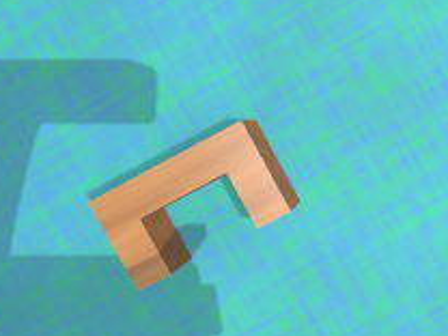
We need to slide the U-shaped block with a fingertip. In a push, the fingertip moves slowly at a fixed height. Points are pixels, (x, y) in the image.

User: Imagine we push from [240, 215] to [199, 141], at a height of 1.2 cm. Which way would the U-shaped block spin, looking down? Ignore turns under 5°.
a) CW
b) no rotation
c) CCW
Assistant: c
